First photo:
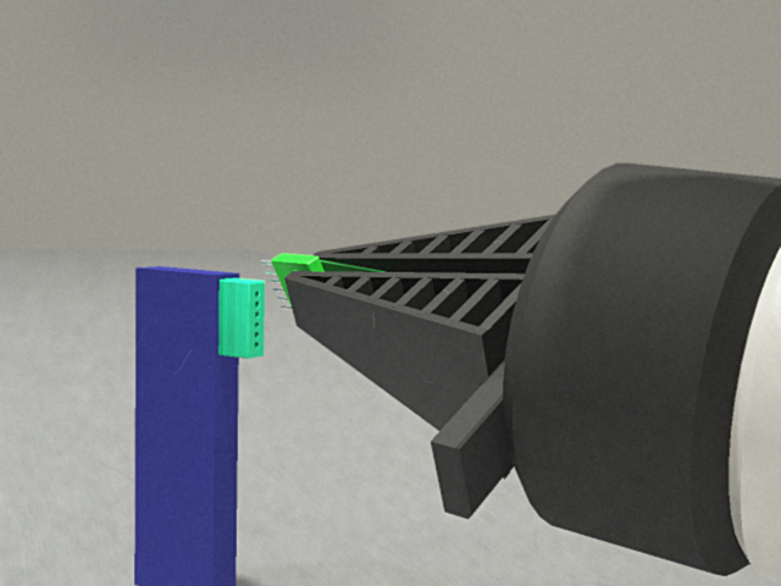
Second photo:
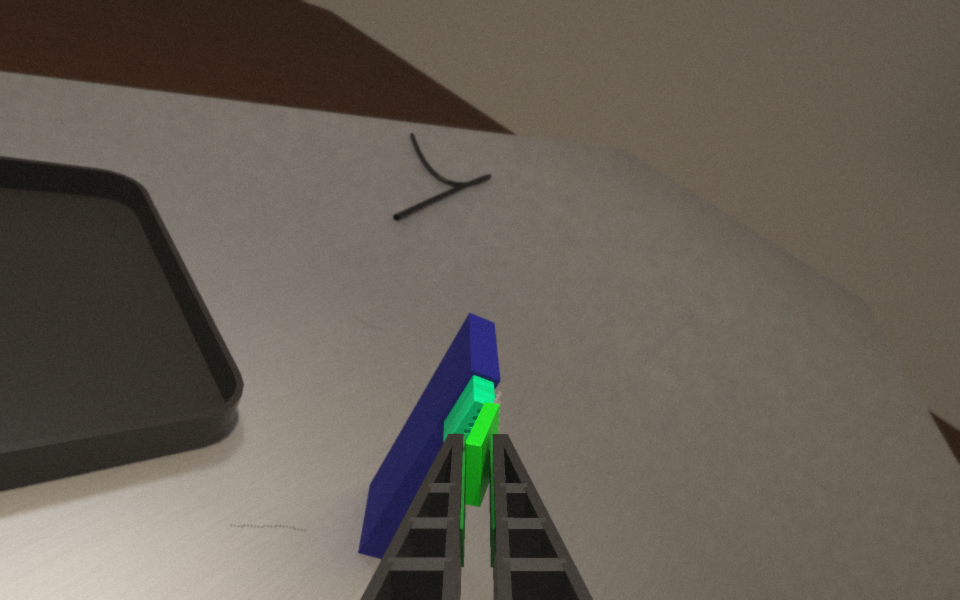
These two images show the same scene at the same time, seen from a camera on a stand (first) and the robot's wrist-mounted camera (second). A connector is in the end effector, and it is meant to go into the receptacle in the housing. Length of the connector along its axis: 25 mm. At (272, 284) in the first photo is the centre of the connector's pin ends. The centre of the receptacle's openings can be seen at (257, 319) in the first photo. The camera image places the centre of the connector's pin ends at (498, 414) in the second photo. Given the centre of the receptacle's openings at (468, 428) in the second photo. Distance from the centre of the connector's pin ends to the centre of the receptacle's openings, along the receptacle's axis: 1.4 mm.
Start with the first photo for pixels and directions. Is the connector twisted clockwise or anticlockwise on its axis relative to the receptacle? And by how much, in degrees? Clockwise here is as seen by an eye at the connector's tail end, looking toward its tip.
27° anticlockwise
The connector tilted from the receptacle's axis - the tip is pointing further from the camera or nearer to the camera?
Further
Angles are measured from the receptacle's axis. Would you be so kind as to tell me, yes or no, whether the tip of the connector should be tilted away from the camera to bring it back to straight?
No
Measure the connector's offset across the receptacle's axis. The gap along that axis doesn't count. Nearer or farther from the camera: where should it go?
nearer
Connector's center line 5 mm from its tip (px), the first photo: (282, 285)
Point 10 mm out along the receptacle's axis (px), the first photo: (288, 323)
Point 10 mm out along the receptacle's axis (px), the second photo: (469, 457)
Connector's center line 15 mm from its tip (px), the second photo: (484, 449)
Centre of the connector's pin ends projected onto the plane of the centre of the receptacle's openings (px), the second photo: (498, 410)
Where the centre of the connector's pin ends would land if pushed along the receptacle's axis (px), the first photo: (268, 284)
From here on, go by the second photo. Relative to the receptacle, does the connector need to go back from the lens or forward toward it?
Back from the lens, 5.6 mm.
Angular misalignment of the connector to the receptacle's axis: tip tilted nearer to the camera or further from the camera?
Further
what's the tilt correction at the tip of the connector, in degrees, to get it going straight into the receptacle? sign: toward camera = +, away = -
+11°
